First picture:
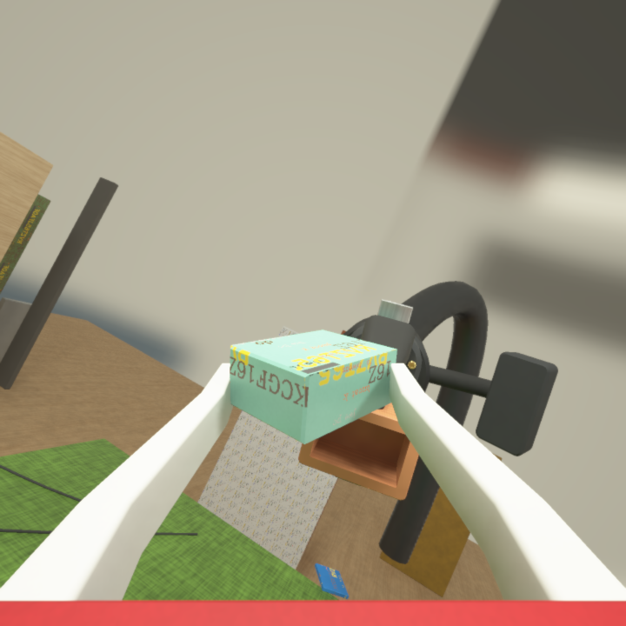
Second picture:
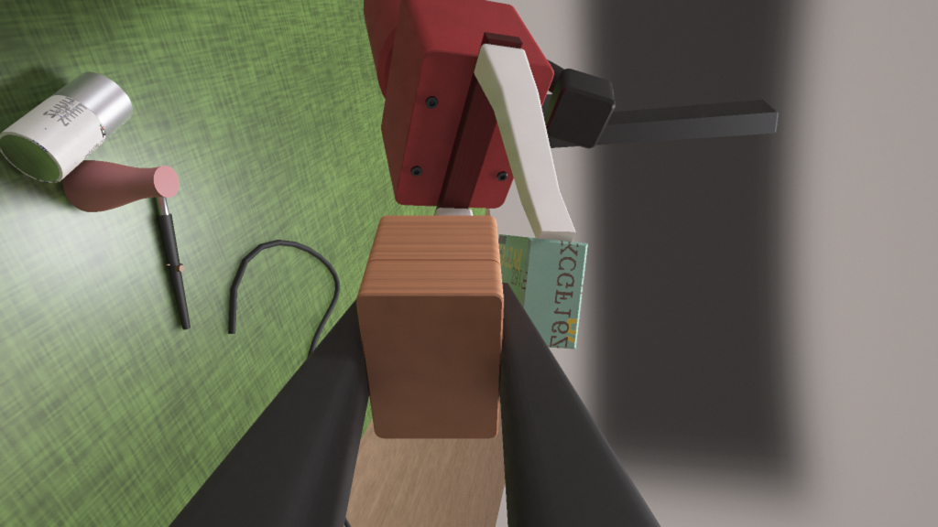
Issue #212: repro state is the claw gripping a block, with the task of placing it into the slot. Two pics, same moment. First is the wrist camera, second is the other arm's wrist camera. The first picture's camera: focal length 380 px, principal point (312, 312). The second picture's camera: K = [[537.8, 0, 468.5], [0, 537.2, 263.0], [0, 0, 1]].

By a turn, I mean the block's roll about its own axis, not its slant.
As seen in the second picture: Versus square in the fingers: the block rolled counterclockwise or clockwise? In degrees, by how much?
Counterclockwise, 6°

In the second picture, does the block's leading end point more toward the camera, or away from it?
Toward

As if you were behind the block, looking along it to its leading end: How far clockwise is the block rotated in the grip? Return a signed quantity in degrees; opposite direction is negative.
6

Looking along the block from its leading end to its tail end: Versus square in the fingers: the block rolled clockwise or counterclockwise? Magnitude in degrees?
Counterclockwise, 6°

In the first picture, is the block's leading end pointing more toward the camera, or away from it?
Away

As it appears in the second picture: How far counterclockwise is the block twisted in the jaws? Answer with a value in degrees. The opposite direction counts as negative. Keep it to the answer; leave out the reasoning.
6
